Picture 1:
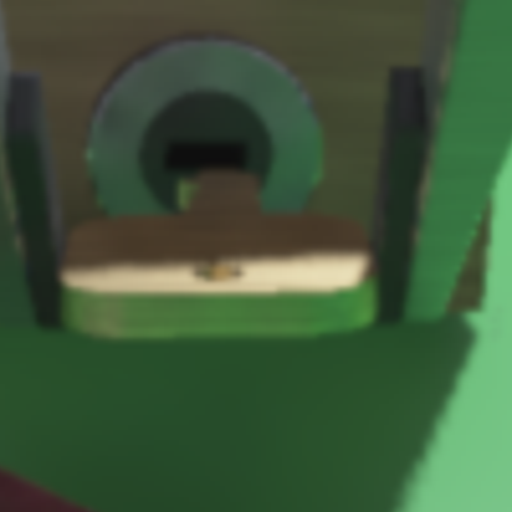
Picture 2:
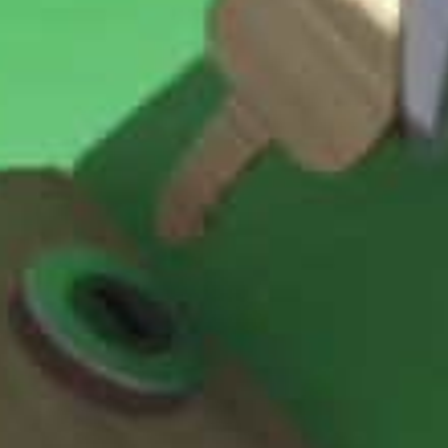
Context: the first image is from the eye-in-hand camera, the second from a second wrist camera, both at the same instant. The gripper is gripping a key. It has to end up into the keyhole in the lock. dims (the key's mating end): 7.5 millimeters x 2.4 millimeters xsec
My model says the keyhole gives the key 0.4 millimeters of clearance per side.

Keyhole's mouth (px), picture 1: [206, 156]
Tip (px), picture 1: [216, 183]
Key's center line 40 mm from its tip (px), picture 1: [218, 302]
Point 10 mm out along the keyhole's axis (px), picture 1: [217, 179]
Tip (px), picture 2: [169, 237]
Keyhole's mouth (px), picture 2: [121, 314]
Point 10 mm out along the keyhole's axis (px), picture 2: [161, 246]
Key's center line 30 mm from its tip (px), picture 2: [324, 30]
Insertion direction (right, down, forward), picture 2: [-0.49, 0.77, 0.40]
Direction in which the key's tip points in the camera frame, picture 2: [-0.55, 0.70, 0.46]
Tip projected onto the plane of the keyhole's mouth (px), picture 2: [123, 315]
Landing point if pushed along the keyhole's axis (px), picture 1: [203, 155]
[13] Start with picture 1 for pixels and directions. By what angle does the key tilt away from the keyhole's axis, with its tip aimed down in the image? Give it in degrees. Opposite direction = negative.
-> 1
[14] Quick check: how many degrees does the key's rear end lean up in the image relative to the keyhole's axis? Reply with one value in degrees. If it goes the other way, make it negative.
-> 1
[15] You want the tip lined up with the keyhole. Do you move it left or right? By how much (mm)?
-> Right, 0.3 mm
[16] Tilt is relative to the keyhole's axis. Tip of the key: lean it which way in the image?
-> Left
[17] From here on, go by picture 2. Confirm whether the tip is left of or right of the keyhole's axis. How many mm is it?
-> Right, 0.2 mm
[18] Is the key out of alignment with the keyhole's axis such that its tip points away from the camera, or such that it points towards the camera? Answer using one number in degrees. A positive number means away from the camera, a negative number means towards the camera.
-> 4
